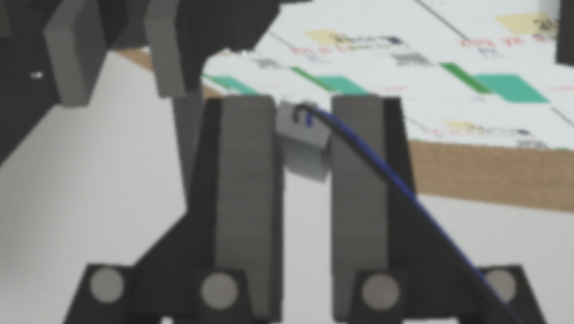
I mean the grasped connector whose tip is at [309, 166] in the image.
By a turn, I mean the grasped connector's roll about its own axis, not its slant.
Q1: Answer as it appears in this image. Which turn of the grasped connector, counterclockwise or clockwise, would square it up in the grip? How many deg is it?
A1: Counterclockwise, 19°
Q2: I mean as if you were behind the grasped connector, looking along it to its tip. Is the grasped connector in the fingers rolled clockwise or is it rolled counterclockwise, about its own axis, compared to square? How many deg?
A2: Clockwise, 19°
